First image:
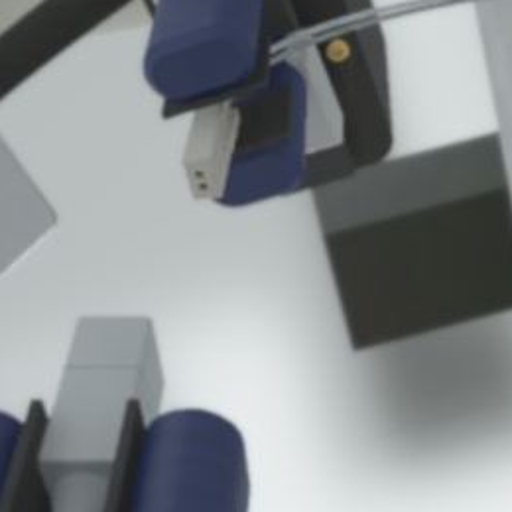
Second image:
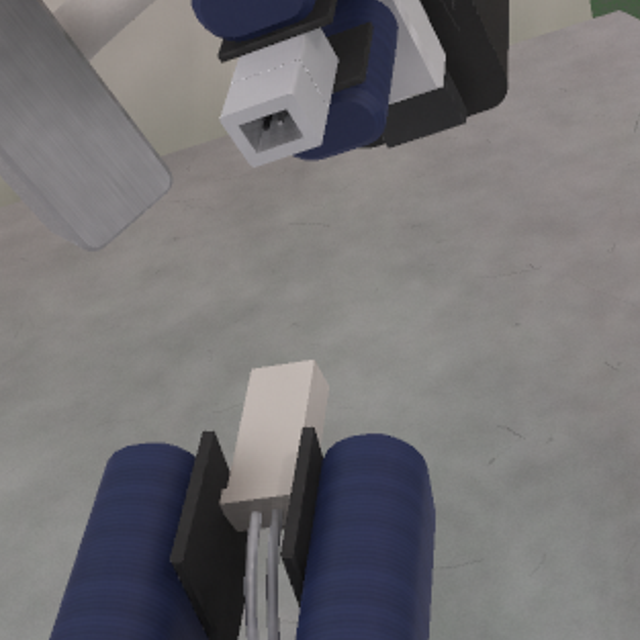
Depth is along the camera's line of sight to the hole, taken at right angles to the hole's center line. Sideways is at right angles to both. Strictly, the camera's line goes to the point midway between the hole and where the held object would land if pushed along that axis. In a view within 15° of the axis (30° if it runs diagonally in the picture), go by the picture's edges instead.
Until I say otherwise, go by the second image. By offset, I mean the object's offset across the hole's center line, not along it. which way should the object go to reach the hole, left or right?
left

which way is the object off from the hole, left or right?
right

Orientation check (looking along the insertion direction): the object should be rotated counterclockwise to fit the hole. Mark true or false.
True

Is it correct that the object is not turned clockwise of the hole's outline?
No

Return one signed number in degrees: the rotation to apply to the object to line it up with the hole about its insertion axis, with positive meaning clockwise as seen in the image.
-8

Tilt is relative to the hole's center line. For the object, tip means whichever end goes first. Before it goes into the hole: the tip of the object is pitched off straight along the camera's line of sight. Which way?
Toward the lens

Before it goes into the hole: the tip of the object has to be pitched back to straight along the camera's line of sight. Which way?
Away from the lens

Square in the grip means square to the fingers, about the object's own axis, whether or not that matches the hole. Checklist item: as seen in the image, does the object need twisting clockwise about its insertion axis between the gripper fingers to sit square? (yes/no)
Yes

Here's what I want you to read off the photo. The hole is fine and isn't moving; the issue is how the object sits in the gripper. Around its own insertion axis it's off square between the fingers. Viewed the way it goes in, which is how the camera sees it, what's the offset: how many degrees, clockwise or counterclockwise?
10 degrees counterclockwise

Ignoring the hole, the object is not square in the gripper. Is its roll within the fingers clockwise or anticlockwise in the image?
Anticlockwise
